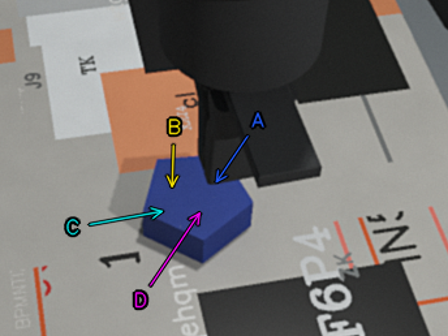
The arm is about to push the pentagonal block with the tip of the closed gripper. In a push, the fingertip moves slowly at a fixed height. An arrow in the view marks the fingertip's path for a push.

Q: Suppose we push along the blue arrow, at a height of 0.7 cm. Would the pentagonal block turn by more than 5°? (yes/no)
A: no

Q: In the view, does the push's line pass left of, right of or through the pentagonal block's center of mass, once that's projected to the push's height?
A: Through it

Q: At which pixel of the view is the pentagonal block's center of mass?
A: [195, 204]
